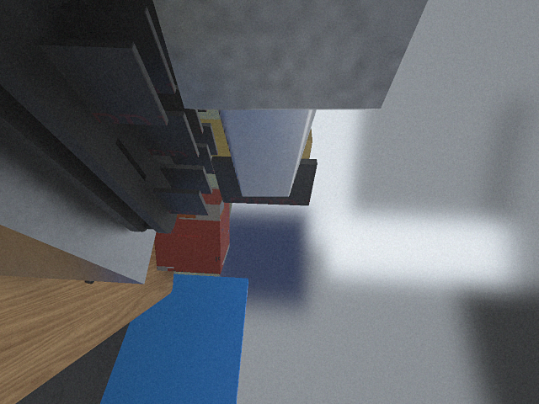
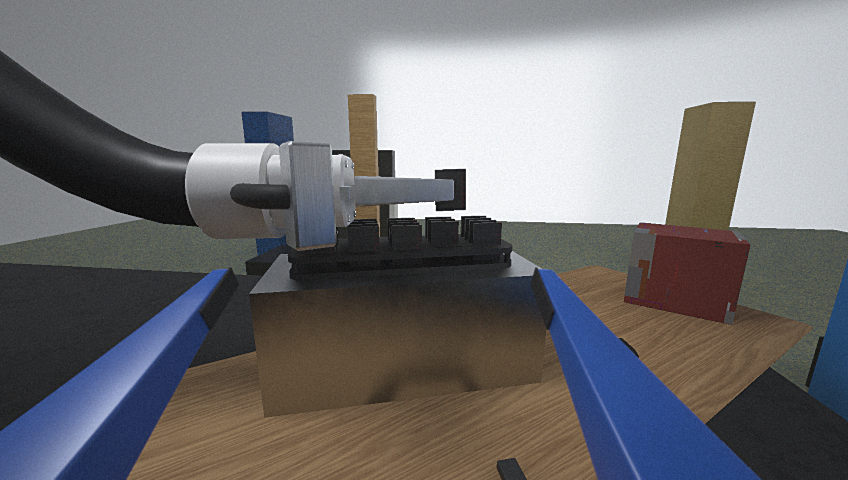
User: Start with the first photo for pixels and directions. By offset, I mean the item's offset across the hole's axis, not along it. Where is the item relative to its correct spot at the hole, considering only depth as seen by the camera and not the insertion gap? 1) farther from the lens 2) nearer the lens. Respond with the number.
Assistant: 2

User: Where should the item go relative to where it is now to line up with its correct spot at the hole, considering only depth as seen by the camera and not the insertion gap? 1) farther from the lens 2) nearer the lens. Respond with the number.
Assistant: 1

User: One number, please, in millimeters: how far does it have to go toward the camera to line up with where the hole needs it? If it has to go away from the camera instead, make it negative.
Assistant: -3 mm

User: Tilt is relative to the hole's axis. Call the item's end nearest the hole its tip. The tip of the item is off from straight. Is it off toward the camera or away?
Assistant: away

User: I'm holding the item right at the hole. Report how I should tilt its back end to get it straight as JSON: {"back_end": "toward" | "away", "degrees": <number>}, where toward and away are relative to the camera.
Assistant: {"back_end": "away", "degrees": 2}

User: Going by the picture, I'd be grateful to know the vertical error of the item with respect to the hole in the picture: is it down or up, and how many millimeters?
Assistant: Down, 5 mm

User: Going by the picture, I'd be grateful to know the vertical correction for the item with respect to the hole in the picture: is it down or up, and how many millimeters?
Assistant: Up, 5 mm

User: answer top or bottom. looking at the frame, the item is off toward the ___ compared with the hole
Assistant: bottom
